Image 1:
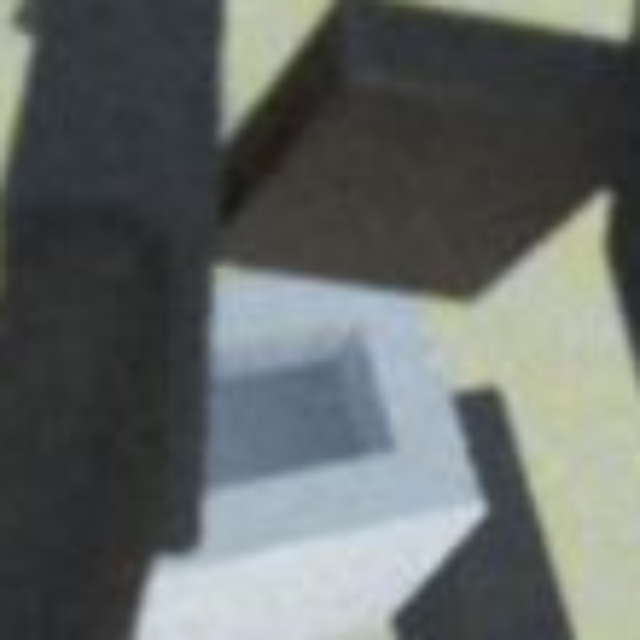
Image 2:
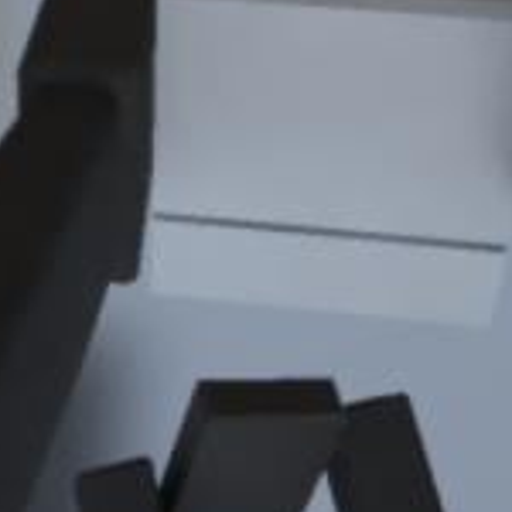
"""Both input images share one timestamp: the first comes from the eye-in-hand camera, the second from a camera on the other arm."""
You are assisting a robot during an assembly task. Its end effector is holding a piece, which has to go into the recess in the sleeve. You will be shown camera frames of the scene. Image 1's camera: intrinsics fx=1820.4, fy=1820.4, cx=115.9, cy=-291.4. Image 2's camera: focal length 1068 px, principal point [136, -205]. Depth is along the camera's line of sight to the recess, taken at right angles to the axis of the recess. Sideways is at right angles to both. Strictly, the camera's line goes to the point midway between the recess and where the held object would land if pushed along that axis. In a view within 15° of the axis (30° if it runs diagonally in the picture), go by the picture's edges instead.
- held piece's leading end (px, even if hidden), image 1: [331, 245]
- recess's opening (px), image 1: [235, 411]
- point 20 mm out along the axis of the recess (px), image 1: [278, 312]
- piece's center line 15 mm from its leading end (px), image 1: [434, 136]
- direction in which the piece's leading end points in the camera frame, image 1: [-0.27, 0.60, 0.75]
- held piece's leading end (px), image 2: [273, 397]
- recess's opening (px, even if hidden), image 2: [313, 227]
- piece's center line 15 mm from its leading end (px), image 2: [241, 474]
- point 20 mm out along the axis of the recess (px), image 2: [298, 354]
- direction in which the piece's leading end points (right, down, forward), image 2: [0.20, -0.87, -0.44]
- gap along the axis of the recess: 29 mm
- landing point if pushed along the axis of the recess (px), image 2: [292, 221]
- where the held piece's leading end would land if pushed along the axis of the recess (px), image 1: [261, 398]
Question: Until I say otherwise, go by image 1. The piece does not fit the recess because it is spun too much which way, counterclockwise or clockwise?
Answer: clockwise
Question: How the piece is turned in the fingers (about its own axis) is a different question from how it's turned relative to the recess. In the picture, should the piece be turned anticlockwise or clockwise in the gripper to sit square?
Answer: clockwise
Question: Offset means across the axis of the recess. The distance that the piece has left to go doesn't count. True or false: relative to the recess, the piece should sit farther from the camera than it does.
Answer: False
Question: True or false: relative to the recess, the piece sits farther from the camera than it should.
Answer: True
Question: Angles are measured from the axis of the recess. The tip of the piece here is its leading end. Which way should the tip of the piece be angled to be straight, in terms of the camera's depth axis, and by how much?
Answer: Away from the camera, 6°
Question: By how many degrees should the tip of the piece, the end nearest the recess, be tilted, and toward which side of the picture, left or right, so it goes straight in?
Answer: 10° to the right
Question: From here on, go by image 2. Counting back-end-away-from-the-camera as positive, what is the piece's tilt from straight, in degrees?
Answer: -3 degrees
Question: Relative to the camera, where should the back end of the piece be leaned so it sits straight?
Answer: Away from the camera
